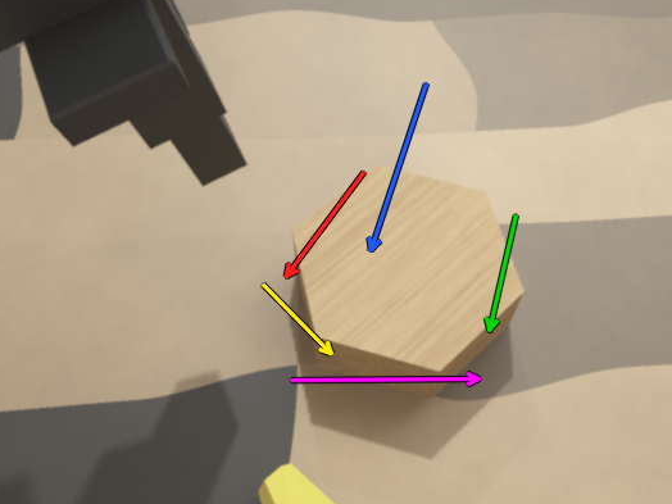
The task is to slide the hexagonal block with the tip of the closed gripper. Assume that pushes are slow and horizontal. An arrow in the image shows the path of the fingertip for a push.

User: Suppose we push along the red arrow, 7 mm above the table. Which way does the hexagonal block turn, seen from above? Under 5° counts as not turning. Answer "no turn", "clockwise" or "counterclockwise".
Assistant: counterclockwise
